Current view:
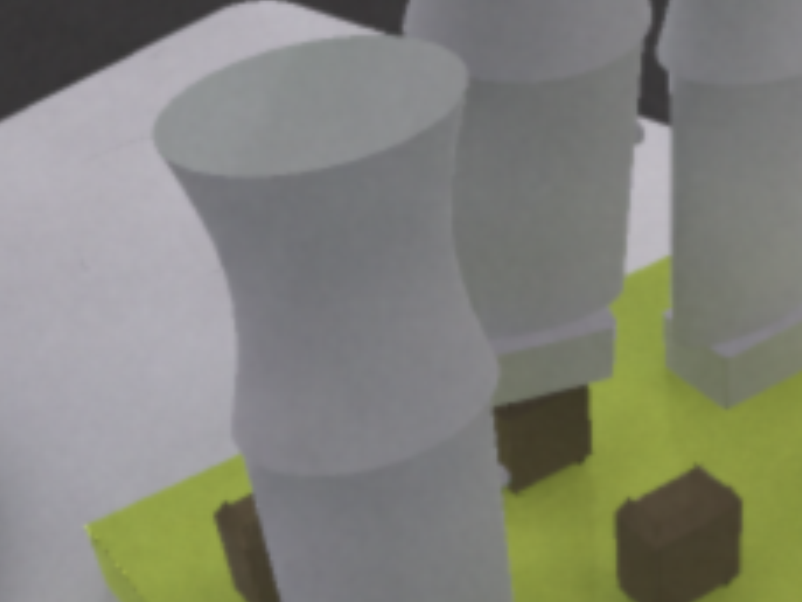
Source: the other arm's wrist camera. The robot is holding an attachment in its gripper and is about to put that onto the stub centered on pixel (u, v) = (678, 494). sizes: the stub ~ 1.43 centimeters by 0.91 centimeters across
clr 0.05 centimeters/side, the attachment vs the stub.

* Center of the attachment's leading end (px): [525, 357]
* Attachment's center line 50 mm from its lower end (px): [528, 36]
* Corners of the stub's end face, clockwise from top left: [621, 500], [698, 459], [735, 488], [658, 531]
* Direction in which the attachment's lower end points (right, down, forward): [-0.05, 0.59, 0.80]
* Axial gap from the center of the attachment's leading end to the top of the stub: 2 mm
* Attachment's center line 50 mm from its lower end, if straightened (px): [493, 1]
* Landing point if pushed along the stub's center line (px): [526, 369]
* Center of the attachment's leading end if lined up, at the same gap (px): [678, 482]

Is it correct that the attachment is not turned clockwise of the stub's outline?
No

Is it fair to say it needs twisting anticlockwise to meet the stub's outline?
Yes

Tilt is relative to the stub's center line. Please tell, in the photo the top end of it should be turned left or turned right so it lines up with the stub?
left

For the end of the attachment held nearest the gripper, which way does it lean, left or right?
right

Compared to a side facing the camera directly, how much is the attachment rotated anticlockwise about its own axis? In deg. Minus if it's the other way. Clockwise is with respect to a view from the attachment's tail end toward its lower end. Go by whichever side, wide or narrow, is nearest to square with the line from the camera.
20

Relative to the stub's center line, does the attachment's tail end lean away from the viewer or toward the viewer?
Toward

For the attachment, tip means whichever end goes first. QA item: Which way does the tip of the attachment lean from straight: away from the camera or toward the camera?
The tip leans 9° away from the camera.

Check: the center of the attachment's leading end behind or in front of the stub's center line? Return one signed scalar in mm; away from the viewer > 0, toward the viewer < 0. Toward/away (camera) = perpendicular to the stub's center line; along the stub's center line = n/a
28

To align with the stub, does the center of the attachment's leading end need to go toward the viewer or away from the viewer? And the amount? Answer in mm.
Toward, 28 mm
